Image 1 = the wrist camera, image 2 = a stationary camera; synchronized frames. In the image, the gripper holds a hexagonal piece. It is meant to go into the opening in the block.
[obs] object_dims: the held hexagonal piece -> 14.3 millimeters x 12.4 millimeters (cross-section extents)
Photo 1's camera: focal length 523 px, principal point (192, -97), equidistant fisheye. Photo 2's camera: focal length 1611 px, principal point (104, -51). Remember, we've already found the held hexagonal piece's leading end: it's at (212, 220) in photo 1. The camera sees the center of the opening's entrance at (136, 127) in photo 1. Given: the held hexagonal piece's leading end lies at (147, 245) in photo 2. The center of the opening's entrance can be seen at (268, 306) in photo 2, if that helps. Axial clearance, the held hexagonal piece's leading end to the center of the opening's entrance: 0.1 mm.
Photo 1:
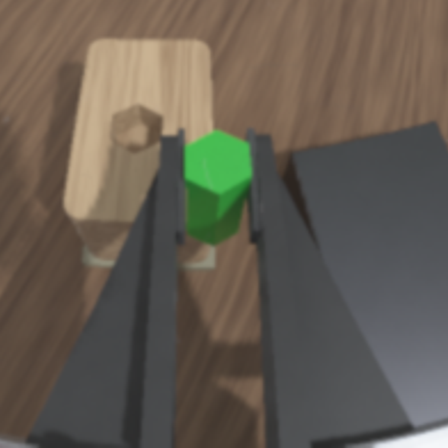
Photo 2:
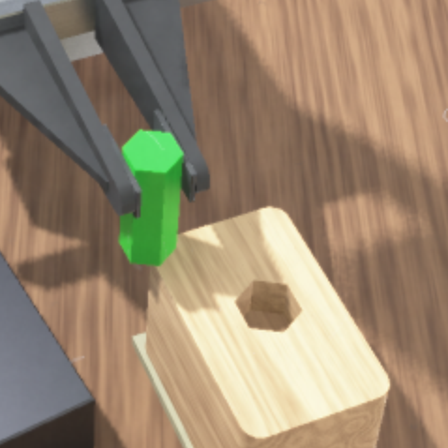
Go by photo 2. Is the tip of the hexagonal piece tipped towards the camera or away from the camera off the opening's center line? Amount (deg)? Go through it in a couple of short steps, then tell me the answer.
Tip at (147, 245)
30 mm back along its center line: (152, 164)
If it were straight, that would be at (152, 164)
The difference has a component of 0.0 px away from the camera
At about 3.16 px/mm, that's 0.0 / 3.16 = 0.0 mm
Its back end leans asin(0.0 / 30) = 0° that way
=> 0 deg
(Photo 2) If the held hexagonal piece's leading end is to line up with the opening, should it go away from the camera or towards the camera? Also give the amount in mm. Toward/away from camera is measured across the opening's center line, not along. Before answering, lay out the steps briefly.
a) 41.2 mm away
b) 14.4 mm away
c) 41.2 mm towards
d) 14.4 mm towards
Photo 2: tip at (147, 245), opening at (268, 306)
Photo 1: tip at (212, 220), opening at (136, 127)
Let g be the gap along the axis, d the offset away from photo 2's camera, and s the offset to the right in photo 2
s ≈ -30.8 mm
In photo 2 it looks 10.0 mm out along the axis: 0.61 g + 0.79 d + 0.05 s = 10.0
In photo 1 it looks -26.6 mm out along the axis: 0.51 g - 0.66 d + 0.56 s = -26.6
Solving: g = 0.3 mm, d = 14.4 mm
=> d
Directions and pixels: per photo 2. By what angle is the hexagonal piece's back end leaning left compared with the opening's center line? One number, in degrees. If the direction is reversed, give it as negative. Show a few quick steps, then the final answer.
Tip at (147, 245)
30 mm back along its center line: (152, 164)
If it were straight, that would be at (152, 164)
The difference has a component of 0.0 px right
At about 4.21 px/mm, that's 0.0 / 4.21 = 0.0 mm
Its back end leans asin(0.0 / 30) = 0° that way
=> 0
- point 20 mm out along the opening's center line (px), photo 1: (130, 87)
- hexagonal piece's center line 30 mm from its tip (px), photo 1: (216, 170)
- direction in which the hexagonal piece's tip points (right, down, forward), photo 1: [0.00, 0.82, 0.58]
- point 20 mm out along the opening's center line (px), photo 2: (275, 253)
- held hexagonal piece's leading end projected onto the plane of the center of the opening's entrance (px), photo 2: (147, 245)
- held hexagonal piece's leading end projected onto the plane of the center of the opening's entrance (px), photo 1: (212, 221)
